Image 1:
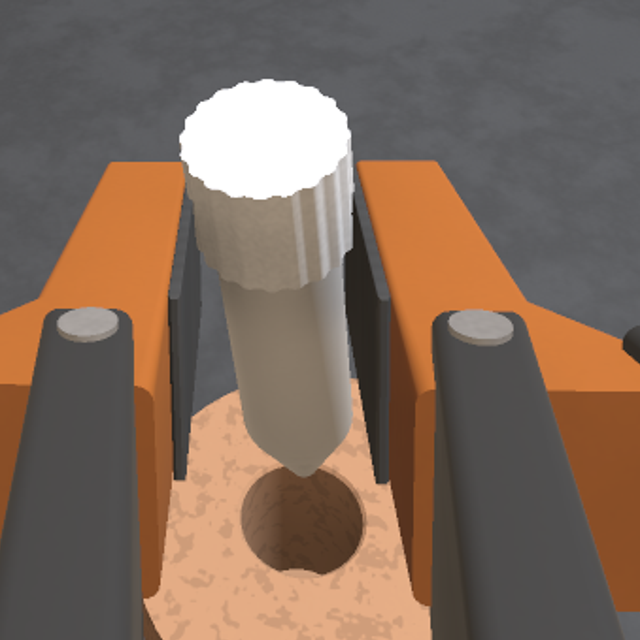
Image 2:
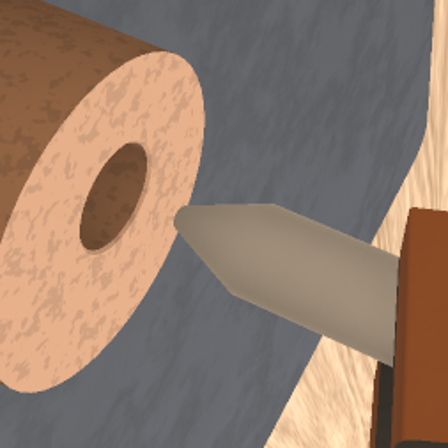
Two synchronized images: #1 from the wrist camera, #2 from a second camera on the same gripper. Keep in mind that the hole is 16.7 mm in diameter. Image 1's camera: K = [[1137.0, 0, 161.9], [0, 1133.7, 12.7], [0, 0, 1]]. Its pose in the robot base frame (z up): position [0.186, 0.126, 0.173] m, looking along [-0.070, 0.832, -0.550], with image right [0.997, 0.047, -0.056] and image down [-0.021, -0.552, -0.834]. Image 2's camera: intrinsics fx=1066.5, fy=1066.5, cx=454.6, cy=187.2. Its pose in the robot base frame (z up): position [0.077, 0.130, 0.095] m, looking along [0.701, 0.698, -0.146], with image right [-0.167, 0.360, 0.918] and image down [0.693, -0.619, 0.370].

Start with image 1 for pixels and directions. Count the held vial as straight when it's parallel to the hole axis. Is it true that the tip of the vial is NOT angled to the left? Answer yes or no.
yes

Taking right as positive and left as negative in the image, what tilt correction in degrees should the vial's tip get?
-4.4°

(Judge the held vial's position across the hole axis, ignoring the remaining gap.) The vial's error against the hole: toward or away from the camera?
Away

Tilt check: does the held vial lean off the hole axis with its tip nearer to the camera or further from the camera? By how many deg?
further, 4.7 deg

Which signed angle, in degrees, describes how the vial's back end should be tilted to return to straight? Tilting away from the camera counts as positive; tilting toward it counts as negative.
+4.7°
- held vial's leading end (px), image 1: (304, 464)
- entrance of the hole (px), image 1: (301, 516)
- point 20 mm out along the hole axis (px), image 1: (303, 423)
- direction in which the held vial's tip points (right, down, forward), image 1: [0.14, 0.78, 0.60]
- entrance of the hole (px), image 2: (117, 197)
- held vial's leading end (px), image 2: (180, 217)
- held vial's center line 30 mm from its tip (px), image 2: (364, 297)
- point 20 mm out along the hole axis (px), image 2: (241, 250)
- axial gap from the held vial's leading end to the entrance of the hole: 9 mm
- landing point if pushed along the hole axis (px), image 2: (123, 192)
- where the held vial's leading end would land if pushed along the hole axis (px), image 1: (303, 506)
